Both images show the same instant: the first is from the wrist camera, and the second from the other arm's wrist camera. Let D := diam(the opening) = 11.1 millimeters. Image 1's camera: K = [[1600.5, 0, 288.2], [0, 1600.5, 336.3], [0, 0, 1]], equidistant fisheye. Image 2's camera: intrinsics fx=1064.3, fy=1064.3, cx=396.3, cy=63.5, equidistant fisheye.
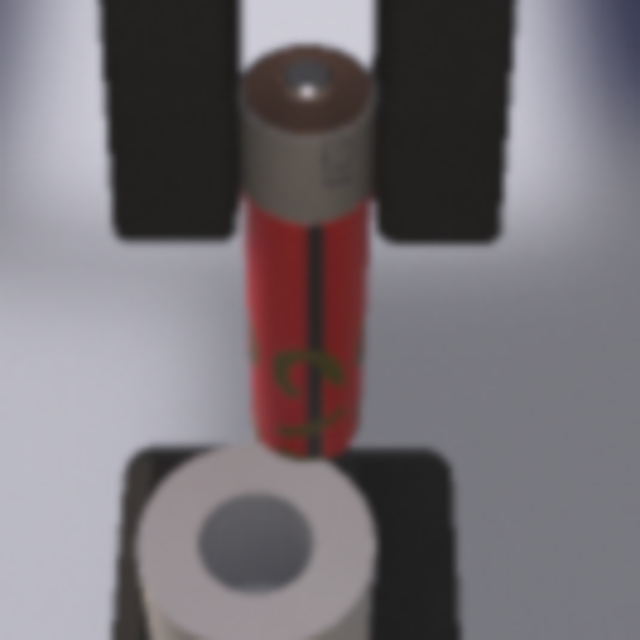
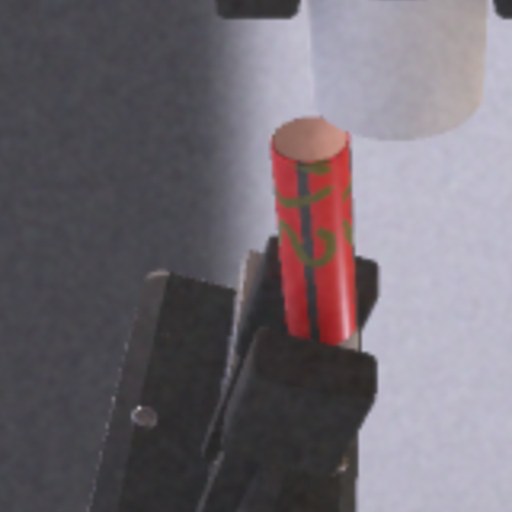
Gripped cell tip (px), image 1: (306, 418)
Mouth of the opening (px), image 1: (255, 542)
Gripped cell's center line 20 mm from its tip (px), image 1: (306, 288)
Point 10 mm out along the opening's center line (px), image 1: (253, 487)
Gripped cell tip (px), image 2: (310, 138)
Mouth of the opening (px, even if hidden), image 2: (396, 88)
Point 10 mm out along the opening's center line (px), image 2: (396, 149)
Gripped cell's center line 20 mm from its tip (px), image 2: (317, 251)
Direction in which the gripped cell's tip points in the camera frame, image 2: [0.00, -0.84, -0.55]
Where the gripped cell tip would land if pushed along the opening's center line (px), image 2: (308, 109)
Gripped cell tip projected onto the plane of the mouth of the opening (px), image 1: (306, 443)
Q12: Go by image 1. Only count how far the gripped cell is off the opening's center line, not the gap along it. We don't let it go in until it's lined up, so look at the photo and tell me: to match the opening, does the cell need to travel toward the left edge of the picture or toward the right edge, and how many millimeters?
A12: Toward the left edge, 5.0 mm
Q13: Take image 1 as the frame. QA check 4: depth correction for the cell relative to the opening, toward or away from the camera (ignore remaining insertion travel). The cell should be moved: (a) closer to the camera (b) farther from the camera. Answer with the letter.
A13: a
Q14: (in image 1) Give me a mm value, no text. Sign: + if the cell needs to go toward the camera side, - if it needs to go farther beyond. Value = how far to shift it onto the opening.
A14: 11.0
